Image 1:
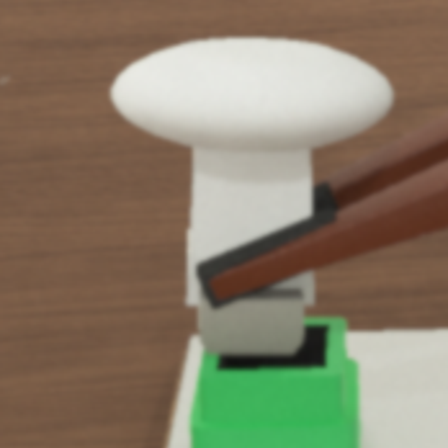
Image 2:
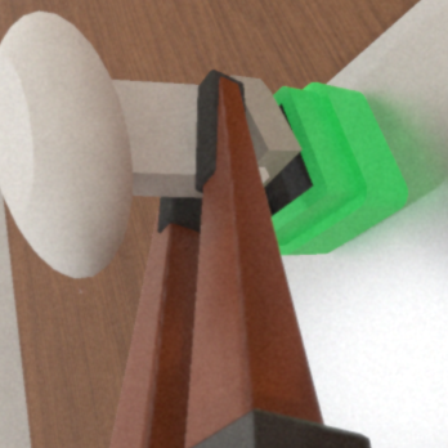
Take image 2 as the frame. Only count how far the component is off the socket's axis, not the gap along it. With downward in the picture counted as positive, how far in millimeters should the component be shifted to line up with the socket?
+5 mm

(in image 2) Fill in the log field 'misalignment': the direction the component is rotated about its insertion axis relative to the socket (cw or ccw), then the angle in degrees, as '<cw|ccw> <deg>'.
ccw 5

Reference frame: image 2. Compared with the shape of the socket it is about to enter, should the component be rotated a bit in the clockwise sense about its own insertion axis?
Yes

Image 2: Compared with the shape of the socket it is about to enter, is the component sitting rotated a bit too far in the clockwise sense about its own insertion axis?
No

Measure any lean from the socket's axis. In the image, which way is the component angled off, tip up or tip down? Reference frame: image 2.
Tip up

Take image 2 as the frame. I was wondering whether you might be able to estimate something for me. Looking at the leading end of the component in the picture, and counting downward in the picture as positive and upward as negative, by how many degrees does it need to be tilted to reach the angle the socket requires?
+3°

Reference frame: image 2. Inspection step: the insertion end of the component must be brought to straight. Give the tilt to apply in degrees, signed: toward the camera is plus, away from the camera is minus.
2°

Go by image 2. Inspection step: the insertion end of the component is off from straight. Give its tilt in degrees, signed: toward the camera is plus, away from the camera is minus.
-2°

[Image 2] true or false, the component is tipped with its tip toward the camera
false
